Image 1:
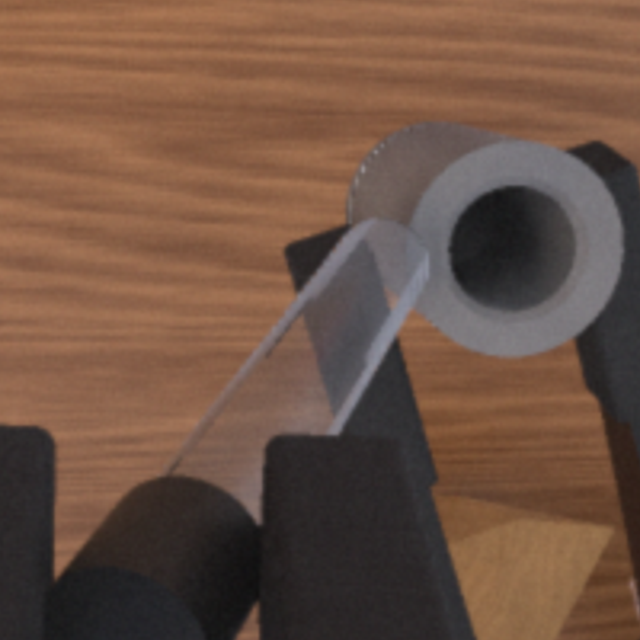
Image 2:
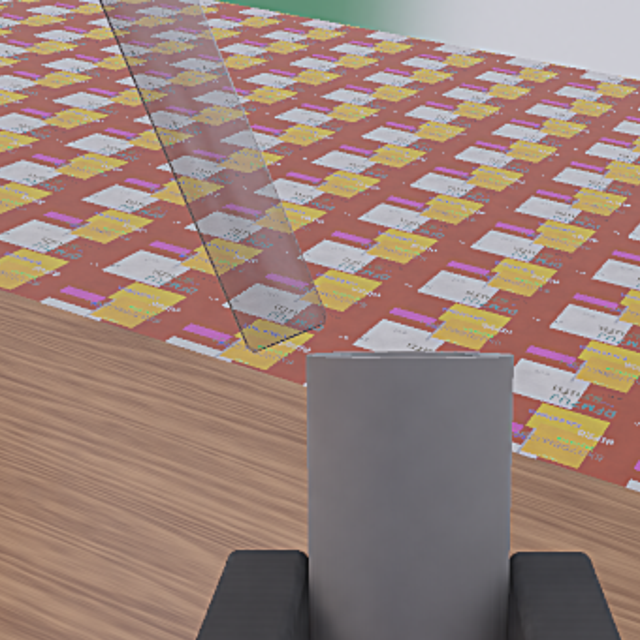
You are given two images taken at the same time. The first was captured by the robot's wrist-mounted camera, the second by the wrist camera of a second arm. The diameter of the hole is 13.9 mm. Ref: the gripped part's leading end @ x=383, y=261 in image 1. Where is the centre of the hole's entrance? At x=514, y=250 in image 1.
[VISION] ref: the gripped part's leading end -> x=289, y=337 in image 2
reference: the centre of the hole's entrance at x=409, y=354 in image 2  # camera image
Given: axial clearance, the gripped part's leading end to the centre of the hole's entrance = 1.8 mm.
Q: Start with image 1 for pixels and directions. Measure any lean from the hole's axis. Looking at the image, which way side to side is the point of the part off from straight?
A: Right

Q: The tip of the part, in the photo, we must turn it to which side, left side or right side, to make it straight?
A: left

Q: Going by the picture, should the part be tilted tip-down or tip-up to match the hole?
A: tip-down

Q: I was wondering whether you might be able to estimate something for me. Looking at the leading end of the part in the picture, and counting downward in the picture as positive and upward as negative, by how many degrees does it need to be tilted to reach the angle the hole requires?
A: +10°

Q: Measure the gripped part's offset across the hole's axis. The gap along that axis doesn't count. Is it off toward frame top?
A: No
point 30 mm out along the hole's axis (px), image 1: x=591, y=288
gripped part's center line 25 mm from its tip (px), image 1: x=334, y=335
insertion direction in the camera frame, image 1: [0.01, -0.18, 0.98]
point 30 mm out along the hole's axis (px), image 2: x=411, y=76
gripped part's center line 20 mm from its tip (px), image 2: x=220, y=172
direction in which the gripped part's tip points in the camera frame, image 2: [0.37, 0.91, 0.19]
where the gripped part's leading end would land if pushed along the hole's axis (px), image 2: x=290, y=353
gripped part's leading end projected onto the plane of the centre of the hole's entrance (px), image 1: x=380, y=259

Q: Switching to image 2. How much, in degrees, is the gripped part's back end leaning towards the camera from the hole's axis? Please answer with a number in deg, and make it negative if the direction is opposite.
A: 2

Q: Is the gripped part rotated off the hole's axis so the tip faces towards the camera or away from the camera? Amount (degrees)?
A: away, 2 degrees
